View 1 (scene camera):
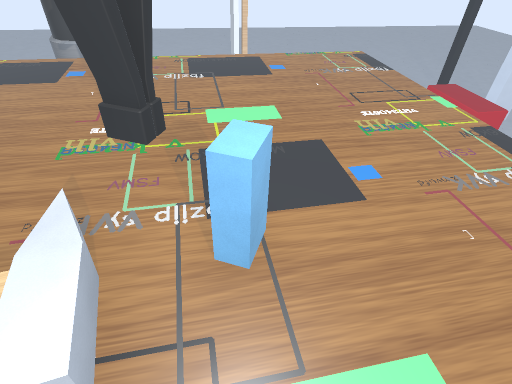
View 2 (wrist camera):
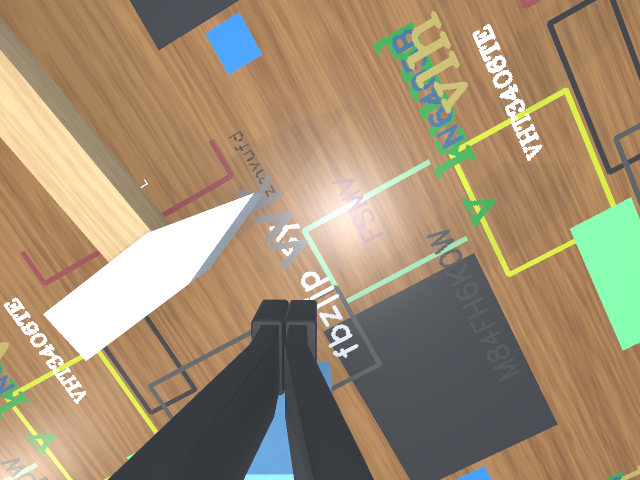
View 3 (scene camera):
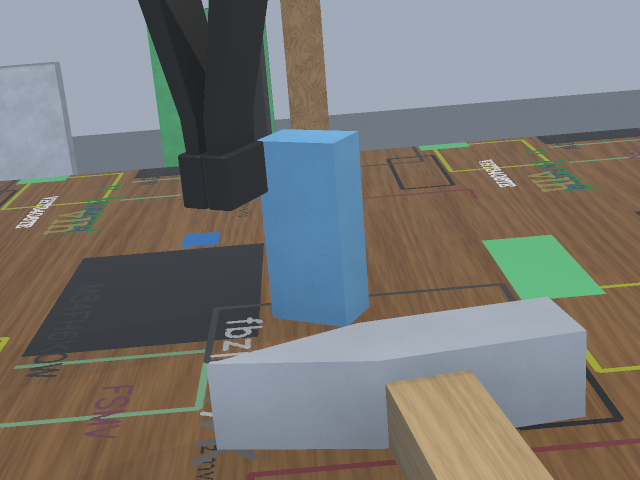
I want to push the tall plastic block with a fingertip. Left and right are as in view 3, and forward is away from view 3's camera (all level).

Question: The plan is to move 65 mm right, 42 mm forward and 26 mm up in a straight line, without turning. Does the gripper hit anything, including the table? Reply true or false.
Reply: false
